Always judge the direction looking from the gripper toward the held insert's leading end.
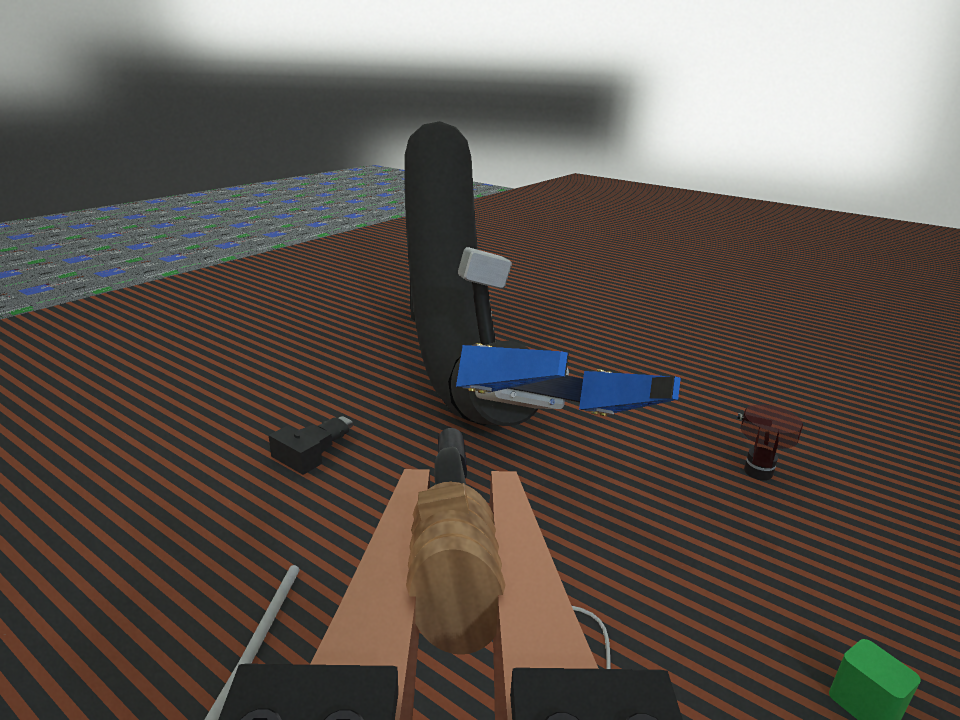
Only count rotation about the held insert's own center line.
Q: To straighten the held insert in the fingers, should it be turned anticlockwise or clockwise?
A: Clockwise
